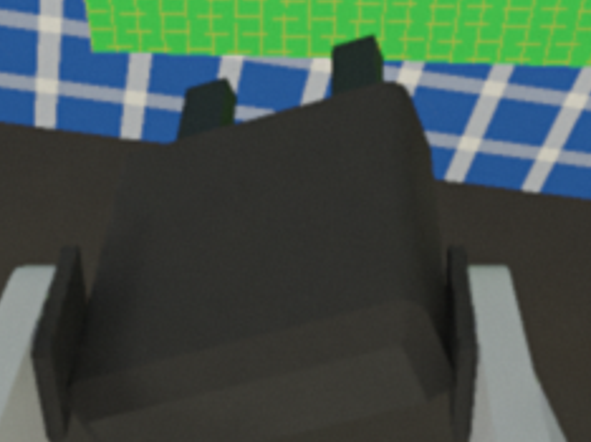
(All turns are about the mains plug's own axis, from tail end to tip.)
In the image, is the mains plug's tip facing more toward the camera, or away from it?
Away

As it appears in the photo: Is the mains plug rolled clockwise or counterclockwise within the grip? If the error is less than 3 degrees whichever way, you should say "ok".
Counterclockwise
